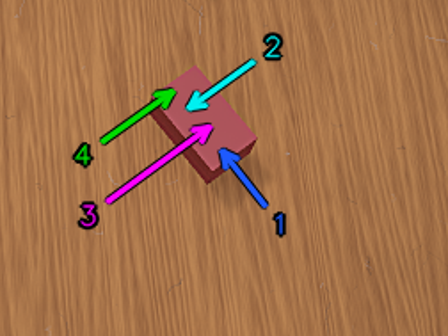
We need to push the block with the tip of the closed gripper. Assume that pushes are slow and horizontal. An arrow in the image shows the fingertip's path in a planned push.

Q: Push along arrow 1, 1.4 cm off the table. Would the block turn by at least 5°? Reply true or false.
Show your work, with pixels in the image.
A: The push goes from (264, 205) to (222, 151).
In the image, it goes mostly up.
The center of mass is at (201, 125).
The push's line passes through the center of mass.
Pushing up, through the center of mass, slides it with almost no turn.
Answer: false
